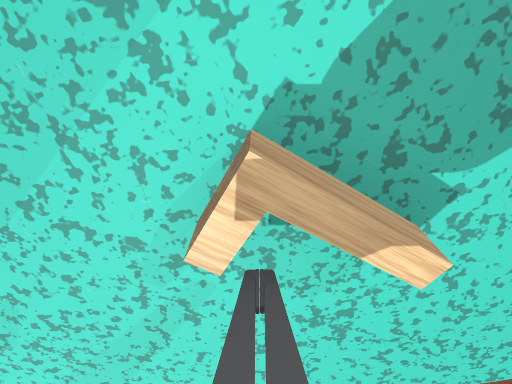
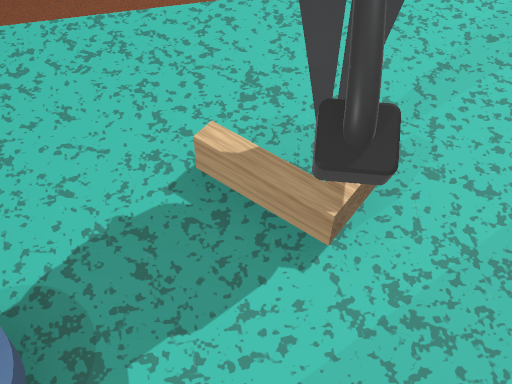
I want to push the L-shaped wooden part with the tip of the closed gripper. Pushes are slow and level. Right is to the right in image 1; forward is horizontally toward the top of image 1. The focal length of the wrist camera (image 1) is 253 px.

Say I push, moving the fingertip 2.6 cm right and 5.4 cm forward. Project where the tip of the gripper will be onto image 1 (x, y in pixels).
(318, 185)

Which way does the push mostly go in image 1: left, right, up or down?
up

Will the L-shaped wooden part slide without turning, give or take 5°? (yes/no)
no

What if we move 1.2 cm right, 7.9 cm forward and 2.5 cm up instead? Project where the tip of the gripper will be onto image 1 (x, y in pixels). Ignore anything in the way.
(301, 148)
